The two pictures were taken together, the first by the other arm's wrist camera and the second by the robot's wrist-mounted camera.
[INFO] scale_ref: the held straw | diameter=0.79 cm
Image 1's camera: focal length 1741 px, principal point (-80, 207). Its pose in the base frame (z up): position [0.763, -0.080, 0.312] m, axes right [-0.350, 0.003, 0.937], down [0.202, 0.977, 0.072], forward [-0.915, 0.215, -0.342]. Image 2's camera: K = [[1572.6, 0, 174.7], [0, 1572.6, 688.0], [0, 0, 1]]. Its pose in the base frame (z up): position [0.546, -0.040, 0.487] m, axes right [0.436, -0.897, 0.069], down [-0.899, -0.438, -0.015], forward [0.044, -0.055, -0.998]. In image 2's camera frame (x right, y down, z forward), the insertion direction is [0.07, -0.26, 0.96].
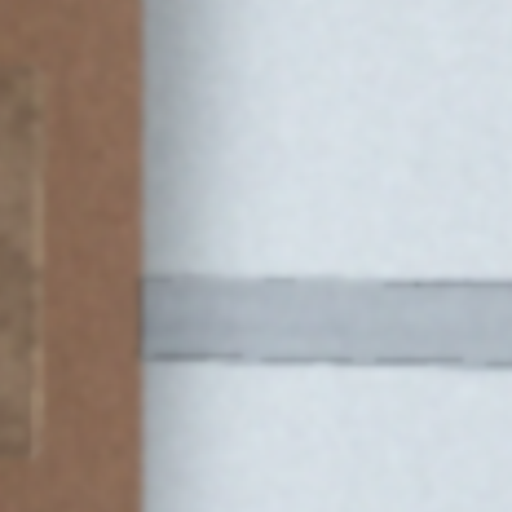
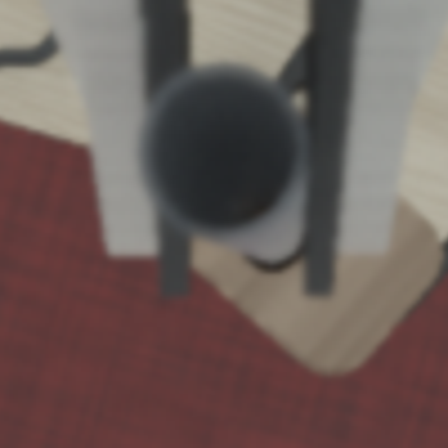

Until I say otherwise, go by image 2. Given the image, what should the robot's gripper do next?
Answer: It's lined up and straight, so guide it straight in.
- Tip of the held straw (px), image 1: (139, 317)
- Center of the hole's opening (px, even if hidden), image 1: (40, 312)
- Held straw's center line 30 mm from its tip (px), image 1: (479, 323)
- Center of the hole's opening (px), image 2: (272, 236)
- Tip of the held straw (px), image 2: (272, 230)
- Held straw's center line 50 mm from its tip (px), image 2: (264, 218)
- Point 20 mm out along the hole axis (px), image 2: (271, 232)
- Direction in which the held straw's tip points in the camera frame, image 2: [0.08, -0.26, 0.96]
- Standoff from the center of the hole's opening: 8.8 mm
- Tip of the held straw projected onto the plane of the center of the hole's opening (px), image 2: (272, 232)
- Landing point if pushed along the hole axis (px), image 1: (40, 316)

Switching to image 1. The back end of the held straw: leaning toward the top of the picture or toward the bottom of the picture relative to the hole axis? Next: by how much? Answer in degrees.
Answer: 0°

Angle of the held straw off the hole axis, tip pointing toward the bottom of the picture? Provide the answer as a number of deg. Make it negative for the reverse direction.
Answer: 0
